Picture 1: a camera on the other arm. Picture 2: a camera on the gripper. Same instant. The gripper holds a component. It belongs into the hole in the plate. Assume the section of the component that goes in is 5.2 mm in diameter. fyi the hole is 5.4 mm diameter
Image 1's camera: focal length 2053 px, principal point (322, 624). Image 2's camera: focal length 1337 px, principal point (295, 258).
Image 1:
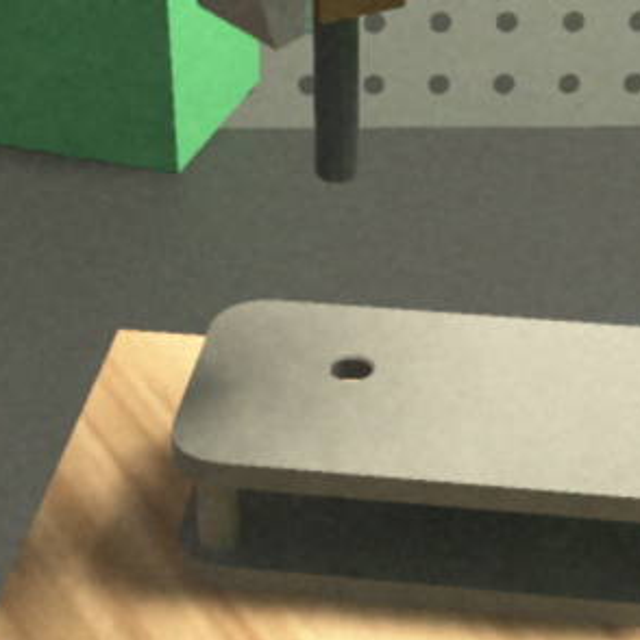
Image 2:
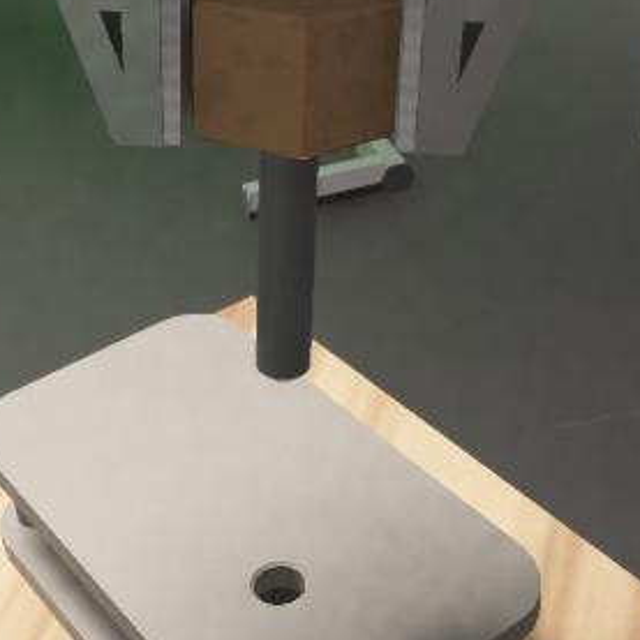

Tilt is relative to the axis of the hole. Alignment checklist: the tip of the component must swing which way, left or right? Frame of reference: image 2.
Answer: right
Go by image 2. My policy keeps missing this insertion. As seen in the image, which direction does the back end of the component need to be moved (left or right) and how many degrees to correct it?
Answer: Left, 5.9 degrees
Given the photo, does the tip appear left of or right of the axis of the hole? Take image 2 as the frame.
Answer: right
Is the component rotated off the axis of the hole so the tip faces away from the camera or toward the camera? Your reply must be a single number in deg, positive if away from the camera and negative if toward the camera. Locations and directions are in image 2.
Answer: -5.4
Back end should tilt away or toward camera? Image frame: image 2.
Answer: toward
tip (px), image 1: (336, 175)
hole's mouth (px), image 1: (351, 367)
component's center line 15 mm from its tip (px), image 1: (336, 64)
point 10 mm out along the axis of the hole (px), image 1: (350, 298)
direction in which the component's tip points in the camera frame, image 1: [0.01, 0.67, 0.74]
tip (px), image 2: (282, 372)
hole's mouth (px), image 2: (279, 582)
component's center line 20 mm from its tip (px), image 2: (288, 177)
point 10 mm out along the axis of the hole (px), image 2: (271, 513)
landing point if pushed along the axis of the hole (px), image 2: (302, 580)
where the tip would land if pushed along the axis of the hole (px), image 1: (338, 375)
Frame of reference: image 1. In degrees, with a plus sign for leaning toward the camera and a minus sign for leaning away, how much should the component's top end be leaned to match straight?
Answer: -8.0°
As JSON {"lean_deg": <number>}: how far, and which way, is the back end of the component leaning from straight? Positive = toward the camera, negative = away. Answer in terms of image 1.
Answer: {"lean_deg": 8.0}
